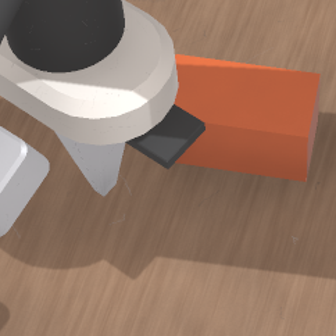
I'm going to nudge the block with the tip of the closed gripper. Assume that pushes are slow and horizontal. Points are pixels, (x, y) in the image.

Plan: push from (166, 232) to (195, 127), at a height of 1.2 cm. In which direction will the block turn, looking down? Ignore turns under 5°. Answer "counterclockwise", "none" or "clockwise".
clockwise
